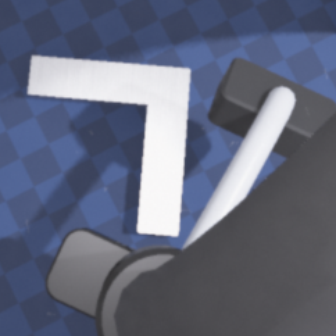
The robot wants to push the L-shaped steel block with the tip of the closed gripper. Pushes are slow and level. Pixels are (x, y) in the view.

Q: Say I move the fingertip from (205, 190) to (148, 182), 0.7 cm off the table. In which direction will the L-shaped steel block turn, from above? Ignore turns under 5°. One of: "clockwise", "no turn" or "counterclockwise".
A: clockwise
